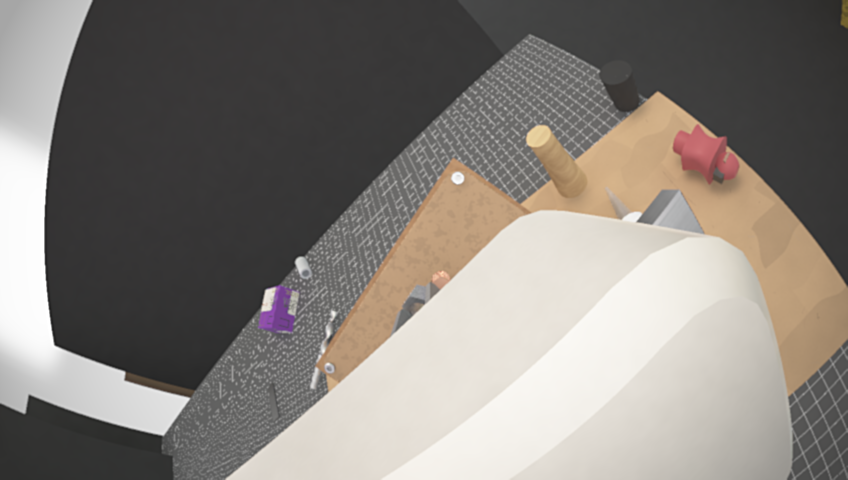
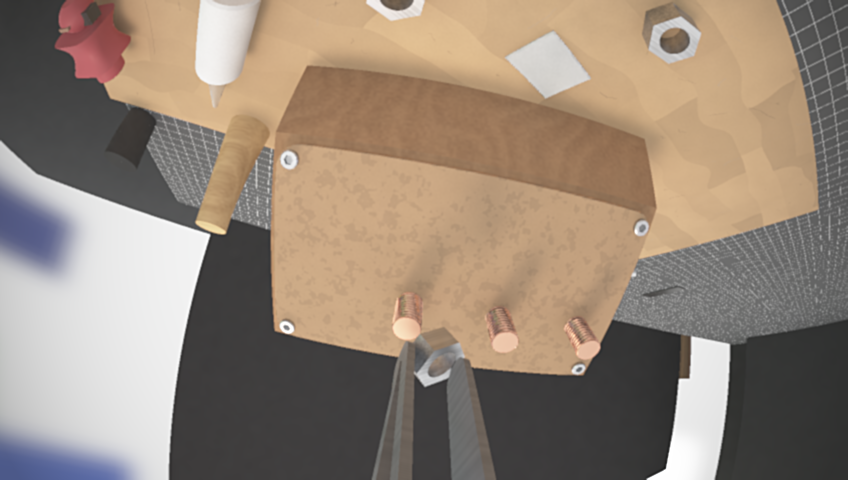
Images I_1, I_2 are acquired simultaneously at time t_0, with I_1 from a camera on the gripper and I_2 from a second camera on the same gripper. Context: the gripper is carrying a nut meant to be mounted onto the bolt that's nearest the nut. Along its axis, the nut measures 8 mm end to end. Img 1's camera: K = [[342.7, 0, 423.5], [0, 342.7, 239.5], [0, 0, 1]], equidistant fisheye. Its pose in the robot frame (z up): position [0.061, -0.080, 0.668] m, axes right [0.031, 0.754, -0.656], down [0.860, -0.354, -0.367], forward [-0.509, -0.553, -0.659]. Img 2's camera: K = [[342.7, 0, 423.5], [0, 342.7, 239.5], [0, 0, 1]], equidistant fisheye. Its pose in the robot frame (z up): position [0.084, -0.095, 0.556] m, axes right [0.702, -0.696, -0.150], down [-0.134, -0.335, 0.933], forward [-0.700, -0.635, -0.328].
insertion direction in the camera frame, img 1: [0.05, -0.09, 1.00]

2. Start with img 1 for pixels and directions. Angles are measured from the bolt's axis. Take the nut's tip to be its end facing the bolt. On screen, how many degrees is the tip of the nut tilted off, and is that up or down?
27°, up

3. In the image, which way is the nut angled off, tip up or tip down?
Tip up
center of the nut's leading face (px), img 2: (426, 348)
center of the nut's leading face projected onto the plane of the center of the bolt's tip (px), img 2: (427, 338)

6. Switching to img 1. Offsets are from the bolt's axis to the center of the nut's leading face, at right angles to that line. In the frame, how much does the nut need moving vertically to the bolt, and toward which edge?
5 mm, toward the top edge

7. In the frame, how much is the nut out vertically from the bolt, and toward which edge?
5 mm, toward the bottom edge

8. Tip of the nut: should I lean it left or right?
Left.

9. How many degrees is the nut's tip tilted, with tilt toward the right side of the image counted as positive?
20°
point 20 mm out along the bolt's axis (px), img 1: (441, 297)
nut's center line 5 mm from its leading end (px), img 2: (435, 358)
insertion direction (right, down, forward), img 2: [0.03, -0.37, 0.93]
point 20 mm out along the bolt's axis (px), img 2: (401, 370)
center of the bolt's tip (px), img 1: (441, 287)
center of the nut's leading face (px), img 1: (427, 299)
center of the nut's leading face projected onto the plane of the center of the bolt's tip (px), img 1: (427, 296)
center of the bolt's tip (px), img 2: (406, 329)

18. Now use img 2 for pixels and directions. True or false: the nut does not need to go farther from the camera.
True
